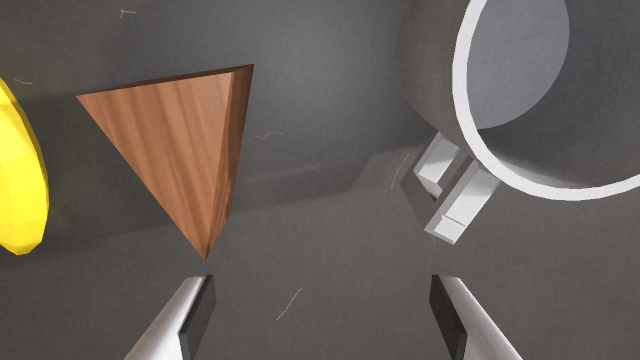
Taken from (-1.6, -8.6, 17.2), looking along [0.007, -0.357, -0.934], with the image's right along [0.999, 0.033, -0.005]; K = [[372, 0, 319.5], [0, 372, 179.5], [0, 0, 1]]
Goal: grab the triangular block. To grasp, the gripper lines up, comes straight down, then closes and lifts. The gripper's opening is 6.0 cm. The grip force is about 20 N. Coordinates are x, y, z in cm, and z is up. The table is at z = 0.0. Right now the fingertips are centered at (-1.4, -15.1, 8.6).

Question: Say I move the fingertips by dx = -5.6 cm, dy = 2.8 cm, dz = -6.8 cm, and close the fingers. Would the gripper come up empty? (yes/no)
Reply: no

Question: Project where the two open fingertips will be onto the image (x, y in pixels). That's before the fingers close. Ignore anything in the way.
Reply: (121, 127) and (263, 127)

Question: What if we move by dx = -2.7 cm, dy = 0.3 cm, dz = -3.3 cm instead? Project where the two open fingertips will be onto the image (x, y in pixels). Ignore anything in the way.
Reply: (162, 221) and (330, 221)

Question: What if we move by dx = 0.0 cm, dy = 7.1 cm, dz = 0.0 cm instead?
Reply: (192, 7) and (477, 6)
